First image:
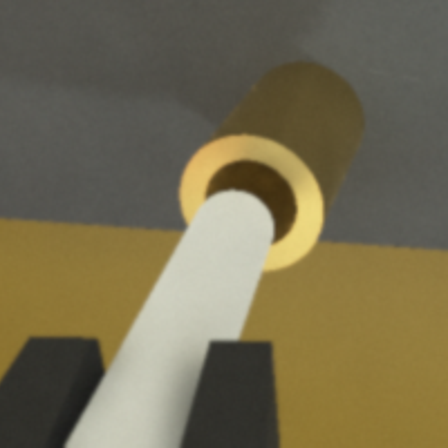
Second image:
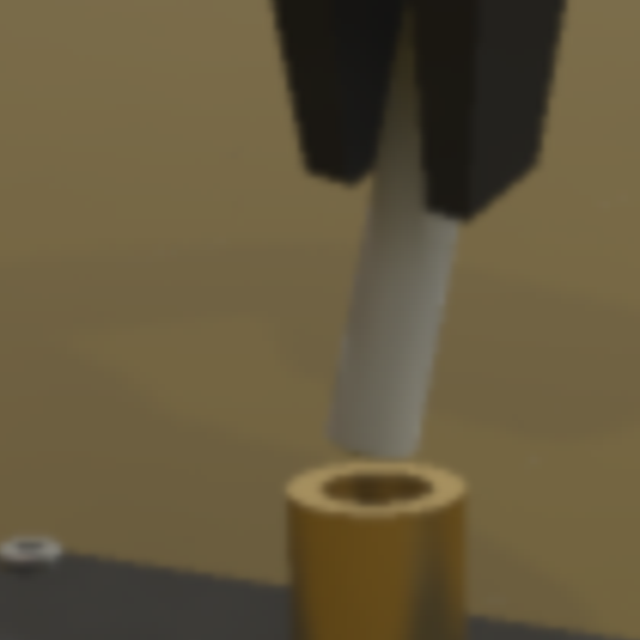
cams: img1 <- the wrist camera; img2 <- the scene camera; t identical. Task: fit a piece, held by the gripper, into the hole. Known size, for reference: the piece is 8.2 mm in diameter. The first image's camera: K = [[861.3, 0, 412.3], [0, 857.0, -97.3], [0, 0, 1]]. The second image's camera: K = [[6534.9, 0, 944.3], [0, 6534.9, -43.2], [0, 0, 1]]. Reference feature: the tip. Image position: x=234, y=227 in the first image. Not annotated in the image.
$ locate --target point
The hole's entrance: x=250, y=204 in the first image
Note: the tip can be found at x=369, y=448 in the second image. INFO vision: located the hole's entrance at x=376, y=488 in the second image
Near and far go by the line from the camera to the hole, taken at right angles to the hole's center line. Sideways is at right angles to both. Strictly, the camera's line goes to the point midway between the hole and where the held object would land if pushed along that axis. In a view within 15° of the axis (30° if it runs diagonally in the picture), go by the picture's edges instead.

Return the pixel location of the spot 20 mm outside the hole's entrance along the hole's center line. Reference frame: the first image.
x=170, y=329

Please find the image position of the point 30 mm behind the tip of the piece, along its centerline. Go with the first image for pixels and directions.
x=142, y=431

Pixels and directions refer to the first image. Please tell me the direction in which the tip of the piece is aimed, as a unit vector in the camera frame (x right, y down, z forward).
[0.00, -0.09, 1.00]

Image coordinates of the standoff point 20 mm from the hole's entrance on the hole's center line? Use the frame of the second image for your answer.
x=375, y=271

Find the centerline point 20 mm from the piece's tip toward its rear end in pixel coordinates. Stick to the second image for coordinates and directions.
x=409, y=233

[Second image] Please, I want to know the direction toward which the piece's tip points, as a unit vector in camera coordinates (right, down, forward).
[-0.19, 0.96, 0.18]

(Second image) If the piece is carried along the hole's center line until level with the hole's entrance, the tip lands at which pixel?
x=369, y=488

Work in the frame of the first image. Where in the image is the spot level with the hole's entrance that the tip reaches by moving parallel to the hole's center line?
x=247, y=207

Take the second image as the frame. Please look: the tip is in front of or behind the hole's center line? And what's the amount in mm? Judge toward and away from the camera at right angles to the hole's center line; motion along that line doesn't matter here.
0 mm

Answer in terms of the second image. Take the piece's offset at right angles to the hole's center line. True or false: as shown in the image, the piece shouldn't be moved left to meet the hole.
True

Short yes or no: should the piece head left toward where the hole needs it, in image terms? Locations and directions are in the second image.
No

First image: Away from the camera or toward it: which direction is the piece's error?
Away from the camera.

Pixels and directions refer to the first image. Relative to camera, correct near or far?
Near
